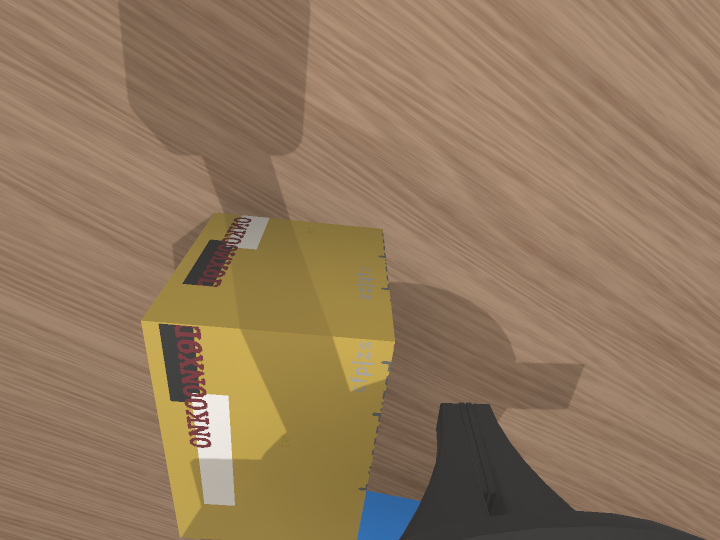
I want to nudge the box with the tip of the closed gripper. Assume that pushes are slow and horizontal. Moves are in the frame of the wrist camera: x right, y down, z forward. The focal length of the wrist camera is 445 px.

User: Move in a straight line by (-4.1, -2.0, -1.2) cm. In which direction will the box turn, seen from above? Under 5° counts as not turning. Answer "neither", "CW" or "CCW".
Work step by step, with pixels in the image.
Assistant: The push goes from (462, 415) to (305, 348).
In the image, it goes mostly left.
The center of mass is at (284, 378). Projected to the push's height, it's at (279, 401).
The push's line passes above the center of mass.
Pushing left, above the center of mass, turns it counterclockwise.
Answer: CCW

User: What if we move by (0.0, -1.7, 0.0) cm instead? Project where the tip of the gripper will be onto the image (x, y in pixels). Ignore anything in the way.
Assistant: (462, 351)

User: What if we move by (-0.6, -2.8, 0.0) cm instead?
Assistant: (440, 313)

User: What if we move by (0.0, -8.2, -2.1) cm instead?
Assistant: (482, 84)
